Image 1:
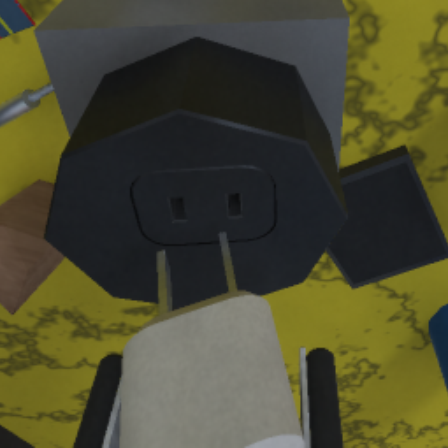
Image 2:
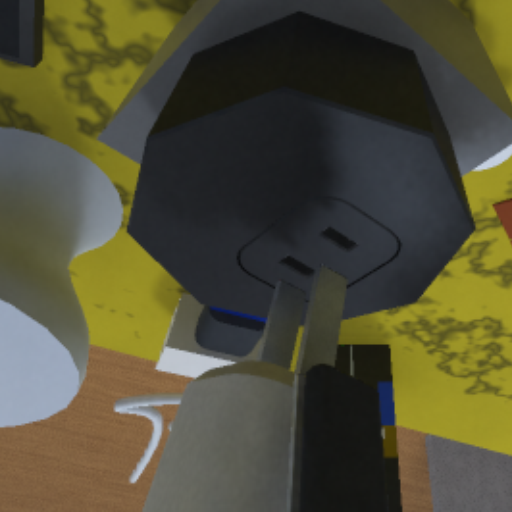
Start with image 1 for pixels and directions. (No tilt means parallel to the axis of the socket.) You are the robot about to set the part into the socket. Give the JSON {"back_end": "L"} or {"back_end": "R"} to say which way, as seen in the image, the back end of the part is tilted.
{"back_end": "R"}
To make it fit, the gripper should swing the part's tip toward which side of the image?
Right
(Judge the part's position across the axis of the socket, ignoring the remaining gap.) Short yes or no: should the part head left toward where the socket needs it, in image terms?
No
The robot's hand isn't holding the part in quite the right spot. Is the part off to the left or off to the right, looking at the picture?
It's off to the left.
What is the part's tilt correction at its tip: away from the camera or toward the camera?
The tip needs 3° toward the camera.
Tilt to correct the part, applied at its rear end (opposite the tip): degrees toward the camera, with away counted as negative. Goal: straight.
-3°
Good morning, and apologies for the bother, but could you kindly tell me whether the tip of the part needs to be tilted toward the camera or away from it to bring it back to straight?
Toward
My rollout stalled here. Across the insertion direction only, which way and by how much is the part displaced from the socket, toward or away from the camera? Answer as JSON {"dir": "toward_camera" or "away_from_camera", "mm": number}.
{"dir": "away_from_camera", "mm": 3.3}
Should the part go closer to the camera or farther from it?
Closer
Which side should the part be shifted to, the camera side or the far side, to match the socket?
The camera side, 3.3 mm.
